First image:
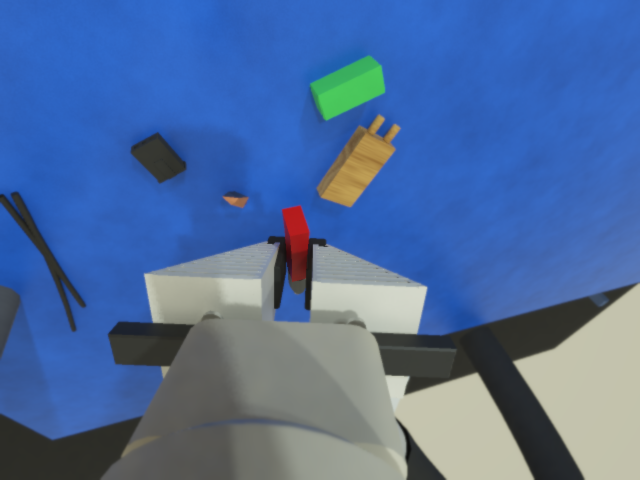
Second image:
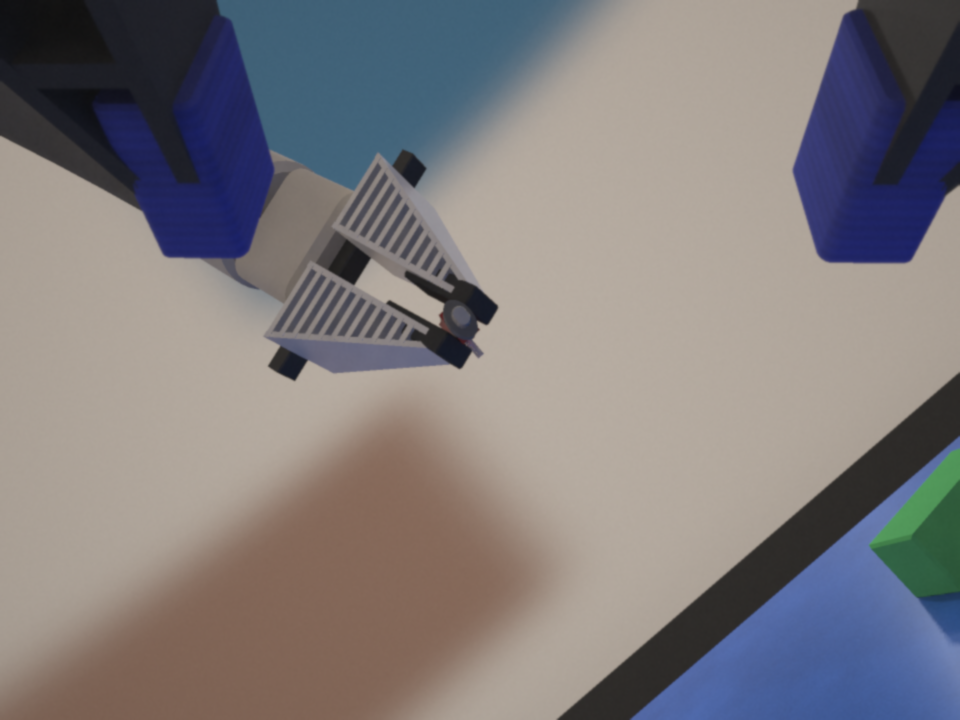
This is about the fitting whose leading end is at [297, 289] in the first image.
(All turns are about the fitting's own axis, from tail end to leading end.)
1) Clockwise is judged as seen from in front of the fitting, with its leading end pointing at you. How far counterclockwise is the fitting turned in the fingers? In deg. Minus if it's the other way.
-18.5
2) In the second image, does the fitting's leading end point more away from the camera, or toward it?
Toward
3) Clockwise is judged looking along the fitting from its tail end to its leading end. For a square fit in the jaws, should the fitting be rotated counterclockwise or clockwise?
Clockwise
